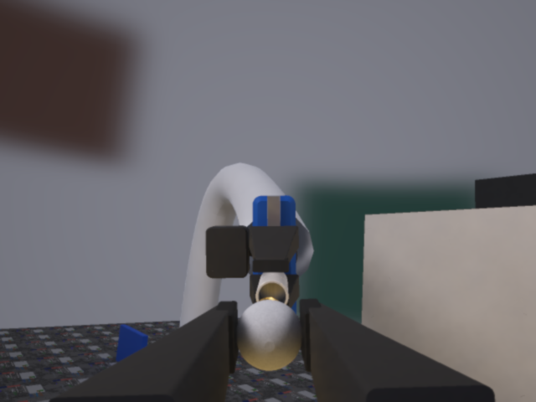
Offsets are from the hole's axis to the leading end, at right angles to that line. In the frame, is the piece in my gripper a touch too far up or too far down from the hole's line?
down
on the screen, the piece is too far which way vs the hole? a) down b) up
a
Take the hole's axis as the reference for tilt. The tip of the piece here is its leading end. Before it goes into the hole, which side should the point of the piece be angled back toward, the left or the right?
It should be angled back toward the right.
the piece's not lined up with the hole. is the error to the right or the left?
to the left
